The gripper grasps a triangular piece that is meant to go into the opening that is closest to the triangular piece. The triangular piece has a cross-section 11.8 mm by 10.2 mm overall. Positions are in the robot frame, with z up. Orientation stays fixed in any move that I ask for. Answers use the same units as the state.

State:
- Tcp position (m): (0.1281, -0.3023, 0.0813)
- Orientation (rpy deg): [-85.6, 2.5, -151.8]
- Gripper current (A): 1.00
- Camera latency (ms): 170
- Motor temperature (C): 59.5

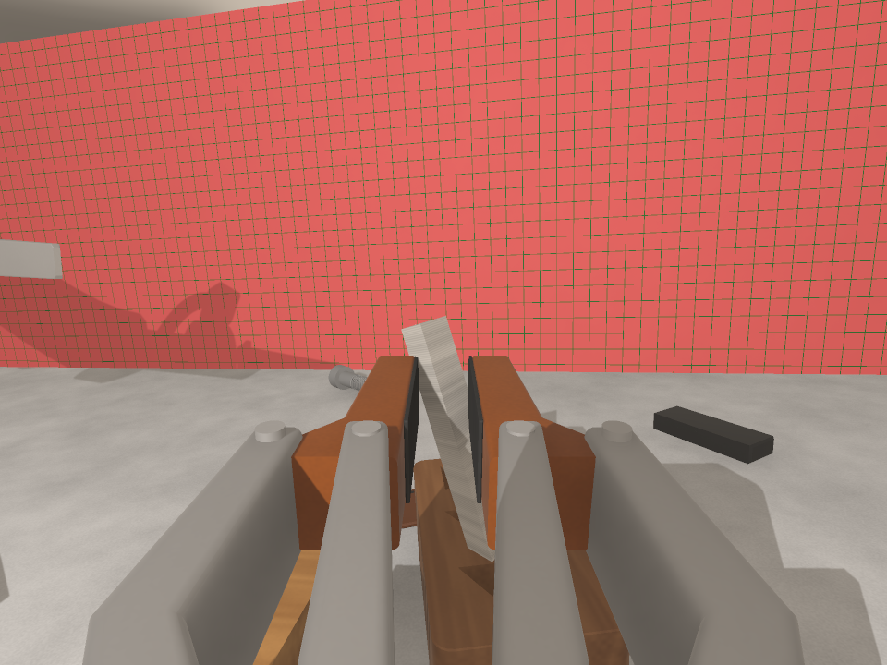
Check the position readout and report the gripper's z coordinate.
0.0813

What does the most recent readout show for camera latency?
170 ms
